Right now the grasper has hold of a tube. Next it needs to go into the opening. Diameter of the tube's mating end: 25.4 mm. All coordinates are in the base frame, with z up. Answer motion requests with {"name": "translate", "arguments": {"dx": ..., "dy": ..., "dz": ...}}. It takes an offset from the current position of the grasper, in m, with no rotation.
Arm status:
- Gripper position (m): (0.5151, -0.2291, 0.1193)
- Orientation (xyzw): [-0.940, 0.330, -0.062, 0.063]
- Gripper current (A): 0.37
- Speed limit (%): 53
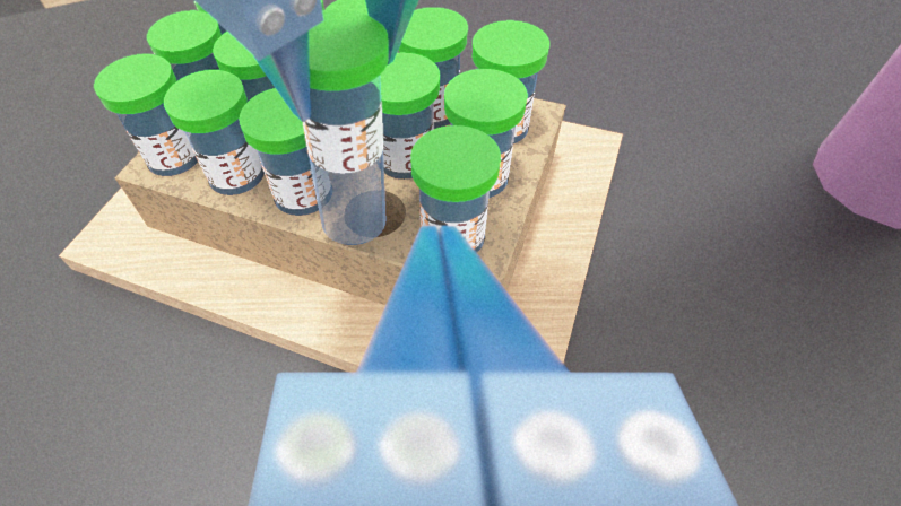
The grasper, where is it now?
(0.5151, -0.2291, 0.1193)
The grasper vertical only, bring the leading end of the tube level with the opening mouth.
{"name": "translate", "arguments": {"dx": 0.0000, "dy": 0.0000, "dz": -0.0094}}
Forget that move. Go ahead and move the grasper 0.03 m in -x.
{"name": "translate", "arguments": {"dx": -0.0300, "dy": 0.0000, "dz": 0.0000}}
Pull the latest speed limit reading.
53%
